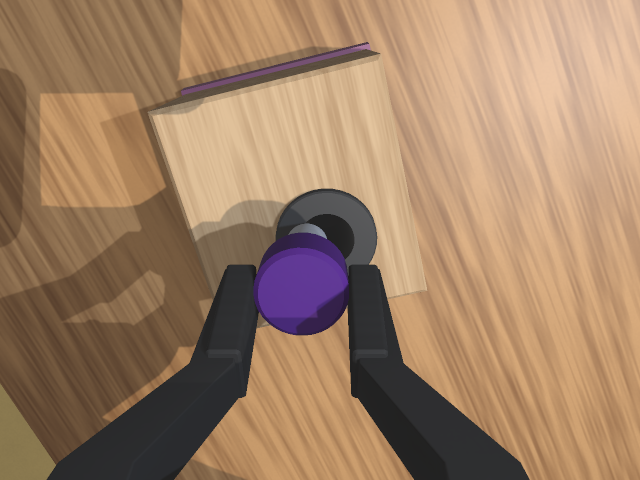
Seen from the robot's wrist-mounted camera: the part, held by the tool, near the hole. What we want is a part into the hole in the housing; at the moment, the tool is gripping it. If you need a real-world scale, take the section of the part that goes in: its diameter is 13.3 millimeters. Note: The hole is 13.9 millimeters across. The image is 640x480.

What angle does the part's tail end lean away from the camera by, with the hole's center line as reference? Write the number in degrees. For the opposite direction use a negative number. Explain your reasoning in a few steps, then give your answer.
If it were straight, the part would be seen about 21° from end-on
It's seen about 19° from end-on
Its tail end leans 21 - 19 = 2° toward the camera, so its leading end points away from the camera
So: -2

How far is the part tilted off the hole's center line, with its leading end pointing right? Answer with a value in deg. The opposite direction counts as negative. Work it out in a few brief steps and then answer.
Leading end at [307, 243]
30 mm back along its center line: [301, 294]
If it were straight, that would be at [304, 299]
The difference has a component of 3.1 px left
At about 5.2 px/mm, that's 3.1 / 5.2 = 0.6 mm
Its tail end leans asin(0.6 / 30) = 1° that way, so its leading end points right
So: 1

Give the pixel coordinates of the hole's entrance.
[326, 240]

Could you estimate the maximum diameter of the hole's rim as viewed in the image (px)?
56

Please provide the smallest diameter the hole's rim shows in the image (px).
52

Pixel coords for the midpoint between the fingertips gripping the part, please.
[303, 286]

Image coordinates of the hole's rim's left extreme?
[298, 240]

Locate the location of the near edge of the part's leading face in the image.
[306, 223]

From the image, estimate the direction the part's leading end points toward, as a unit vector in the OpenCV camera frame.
[0.00, -0.31, 0.95]

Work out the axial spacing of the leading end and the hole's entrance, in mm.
1.3
